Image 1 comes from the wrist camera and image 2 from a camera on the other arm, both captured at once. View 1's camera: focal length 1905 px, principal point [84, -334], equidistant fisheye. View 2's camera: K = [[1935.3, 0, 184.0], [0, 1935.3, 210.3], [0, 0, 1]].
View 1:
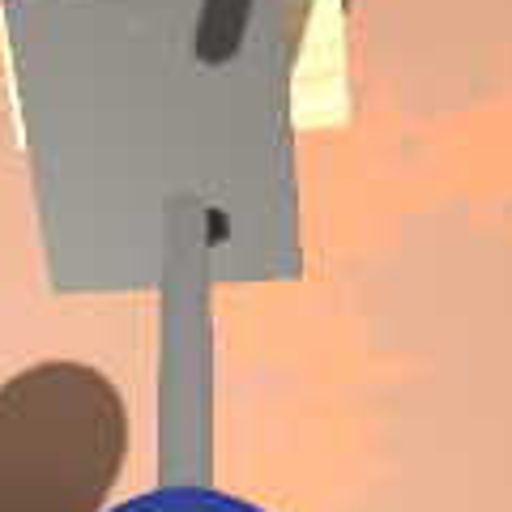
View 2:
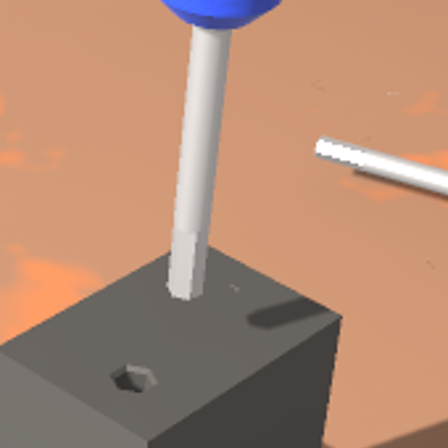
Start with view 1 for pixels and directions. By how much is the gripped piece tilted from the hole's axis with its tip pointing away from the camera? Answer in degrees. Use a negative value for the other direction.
0
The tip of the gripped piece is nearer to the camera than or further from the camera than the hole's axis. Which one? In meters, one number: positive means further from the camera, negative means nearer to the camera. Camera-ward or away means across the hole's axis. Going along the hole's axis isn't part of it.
-0.0096
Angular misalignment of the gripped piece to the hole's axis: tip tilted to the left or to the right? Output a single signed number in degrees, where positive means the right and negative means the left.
0
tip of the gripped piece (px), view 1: [186, 205]
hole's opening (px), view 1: [204, 226]
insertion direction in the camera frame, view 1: [0.04, -0.42, 0.91]
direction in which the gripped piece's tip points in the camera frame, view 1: [0.04, -0.41, 0.91]
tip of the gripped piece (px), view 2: [184, 291]
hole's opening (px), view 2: [133, 378]
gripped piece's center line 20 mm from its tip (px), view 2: [199, 150]
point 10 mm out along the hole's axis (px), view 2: [139, 311]
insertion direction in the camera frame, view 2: [-0.09, 0.85, 0.52]
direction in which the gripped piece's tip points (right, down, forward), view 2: [-0.09, 0.85, 0.51]
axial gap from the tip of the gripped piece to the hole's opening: 0.0079 m
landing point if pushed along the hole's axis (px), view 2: [179, 344]
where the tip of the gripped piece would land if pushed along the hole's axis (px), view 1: [185, 151]
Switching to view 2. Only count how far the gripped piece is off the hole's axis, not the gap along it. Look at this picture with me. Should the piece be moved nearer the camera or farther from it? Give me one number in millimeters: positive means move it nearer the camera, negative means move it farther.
+8.2 mm
